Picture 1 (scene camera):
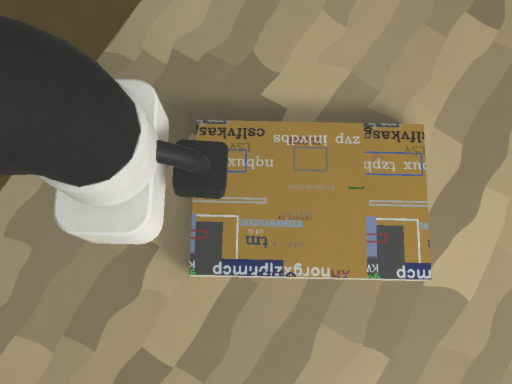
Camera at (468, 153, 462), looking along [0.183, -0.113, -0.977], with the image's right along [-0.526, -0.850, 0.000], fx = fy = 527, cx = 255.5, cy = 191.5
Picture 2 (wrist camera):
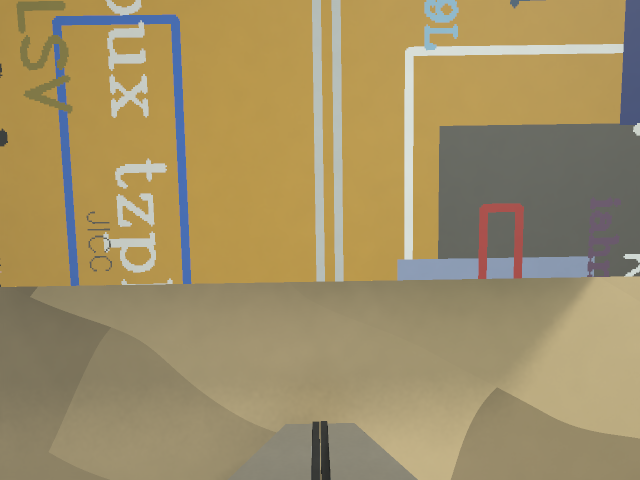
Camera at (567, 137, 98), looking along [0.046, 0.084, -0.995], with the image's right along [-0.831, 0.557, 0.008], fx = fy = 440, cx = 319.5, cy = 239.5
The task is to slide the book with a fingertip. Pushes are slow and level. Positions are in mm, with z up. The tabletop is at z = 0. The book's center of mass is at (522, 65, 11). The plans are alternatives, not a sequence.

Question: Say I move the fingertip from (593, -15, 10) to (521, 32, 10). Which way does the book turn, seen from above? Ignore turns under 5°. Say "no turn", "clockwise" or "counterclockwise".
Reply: clockwise

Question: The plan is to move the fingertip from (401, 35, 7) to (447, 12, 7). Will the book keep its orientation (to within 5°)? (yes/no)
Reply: no

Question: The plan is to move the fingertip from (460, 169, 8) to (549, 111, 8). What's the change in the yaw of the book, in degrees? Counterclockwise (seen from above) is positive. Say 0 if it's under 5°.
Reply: -28
